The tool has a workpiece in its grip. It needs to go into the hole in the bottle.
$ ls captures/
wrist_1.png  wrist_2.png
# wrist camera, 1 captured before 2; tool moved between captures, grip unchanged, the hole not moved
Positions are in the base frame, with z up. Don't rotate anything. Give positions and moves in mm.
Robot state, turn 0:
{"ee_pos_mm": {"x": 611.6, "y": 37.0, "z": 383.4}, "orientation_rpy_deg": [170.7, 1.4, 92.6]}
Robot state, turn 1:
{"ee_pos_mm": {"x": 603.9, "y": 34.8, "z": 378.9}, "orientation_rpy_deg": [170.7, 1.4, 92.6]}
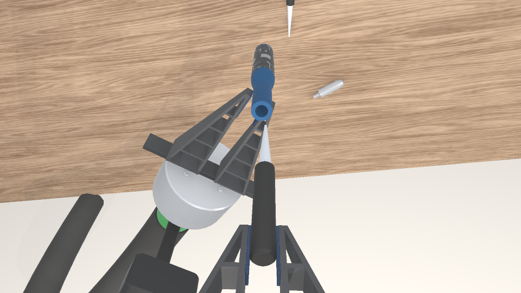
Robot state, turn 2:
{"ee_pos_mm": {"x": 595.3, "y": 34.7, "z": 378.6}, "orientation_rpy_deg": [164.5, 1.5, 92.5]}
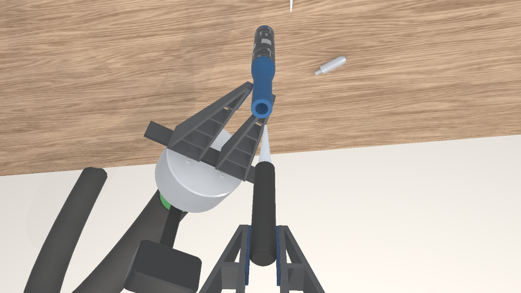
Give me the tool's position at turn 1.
{"x": 603.9, "y": 34.8, "z": 378.9}
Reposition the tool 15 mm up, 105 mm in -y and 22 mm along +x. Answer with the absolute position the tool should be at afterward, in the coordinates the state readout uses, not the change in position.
{"x": 617.3, "y": -70.3, "z": 393.6}
